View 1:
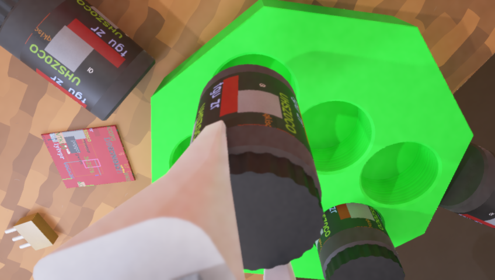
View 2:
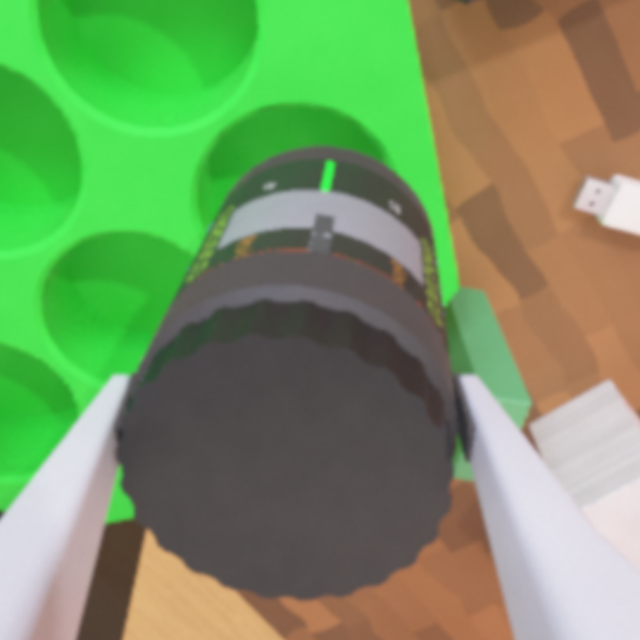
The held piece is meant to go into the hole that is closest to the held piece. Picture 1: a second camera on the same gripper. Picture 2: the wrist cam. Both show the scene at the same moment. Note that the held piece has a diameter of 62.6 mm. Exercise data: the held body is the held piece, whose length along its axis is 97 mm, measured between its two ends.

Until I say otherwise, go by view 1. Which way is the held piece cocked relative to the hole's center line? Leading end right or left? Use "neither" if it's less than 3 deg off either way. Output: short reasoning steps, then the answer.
Leading end at [248, 108]
50 mm back along its center line: [249, 157]
If it were straight, that would be at [248, 148]
The difference has a component of 1.1 px right
At about 1.94 px/mm, that's 1.1 / 1.94 = 0.6 mm
Its back end leans asin(0.6 / 50) = 1° that way, so its leading end points left
So: neither
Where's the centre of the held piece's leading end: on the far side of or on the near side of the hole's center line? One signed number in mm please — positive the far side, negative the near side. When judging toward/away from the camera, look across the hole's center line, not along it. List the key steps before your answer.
View 1: leading end at [248, 108], hole at [253, 97]
View 2: leading end at [323, 250], hole at [295, 204]
Let g be the gap along the axis, d the offset away from view 1's camera, and s the offset to the right in view 1
s ≈ -4.1 mm
In view 1 it looks 7.0 mm out along the axis: 0.37 g + 0.93 d + 0.02 s = 7.0
In view 2 it looks 13.0 mm out along the axis: 0.39 g - 0.34 d + 0.85 s = 13.0
Solving: g = 36.3 mm, d = -6.8 mm
So: -6.8
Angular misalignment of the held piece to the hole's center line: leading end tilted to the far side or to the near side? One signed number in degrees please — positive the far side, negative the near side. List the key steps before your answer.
If it were straight, the held piece would be seen about 24° from end-on
It's seen about 30° from end-on
Its back end leans 30 - 24 = 6° to the far side, so its leading end points to the near side
So: -6
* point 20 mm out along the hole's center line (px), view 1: [254, 108]
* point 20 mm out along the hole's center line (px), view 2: [295, 231]
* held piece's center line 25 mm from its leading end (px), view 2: [315, 291]
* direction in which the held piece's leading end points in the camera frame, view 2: [0.11, -0.45, 0.89]
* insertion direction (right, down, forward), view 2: [0.00, -0.48, 0.88]
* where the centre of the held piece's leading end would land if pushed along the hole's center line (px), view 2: [319, 201]
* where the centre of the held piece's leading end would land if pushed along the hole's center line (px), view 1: [247, 89]
